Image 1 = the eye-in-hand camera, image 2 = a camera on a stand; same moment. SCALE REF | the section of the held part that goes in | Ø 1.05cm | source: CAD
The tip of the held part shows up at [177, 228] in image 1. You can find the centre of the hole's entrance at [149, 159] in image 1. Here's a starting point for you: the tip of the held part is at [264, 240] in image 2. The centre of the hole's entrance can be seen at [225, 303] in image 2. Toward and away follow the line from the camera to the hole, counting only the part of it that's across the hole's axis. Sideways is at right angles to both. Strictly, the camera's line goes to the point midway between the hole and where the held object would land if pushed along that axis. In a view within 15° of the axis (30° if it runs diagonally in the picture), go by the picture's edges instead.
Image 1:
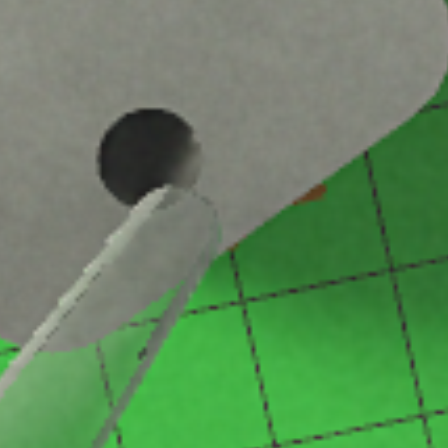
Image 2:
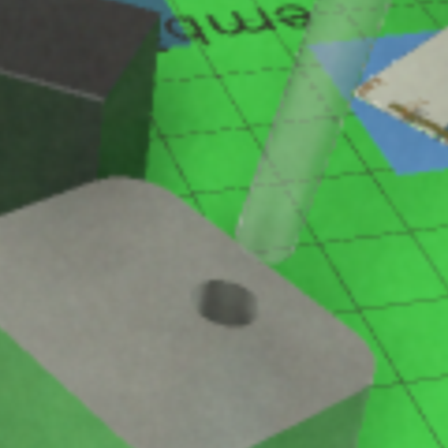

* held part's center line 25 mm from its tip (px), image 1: [131, 295]
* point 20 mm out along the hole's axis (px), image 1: [172, 204]
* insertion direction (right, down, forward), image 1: [0.00, -0.14, 0.99]
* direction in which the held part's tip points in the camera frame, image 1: [0.32, -0.14, 0.94]
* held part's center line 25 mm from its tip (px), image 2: [296, 152]
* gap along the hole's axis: 12.6 mm
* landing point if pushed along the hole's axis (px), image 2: [251, 299]
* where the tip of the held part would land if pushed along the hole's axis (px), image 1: [163, 199]
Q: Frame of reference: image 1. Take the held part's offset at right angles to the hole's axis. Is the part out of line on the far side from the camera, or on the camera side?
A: On the far side from the camera, 5.2 mm.
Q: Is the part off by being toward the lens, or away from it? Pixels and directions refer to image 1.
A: Away from the lens, 5.2 mm.
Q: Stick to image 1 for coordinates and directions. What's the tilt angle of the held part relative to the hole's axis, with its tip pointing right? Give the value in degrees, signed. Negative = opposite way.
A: 16.6
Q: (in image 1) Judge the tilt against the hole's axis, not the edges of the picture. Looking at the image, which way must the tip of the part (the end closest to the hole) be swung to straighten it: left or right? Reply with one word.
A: left
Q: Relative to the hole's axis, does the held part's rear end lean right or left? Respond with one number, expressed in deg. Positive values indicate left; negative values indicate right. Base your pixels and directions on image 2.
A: -4.9
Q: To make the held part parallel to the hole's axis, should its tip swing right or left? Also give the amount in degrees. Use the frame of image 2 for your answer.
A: 4.9° right
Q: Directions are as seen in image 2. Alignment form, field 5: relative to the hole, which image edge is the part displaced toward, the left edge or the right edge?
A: Right edge
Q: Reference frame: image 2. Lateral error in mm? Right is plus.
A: 4.3 mm
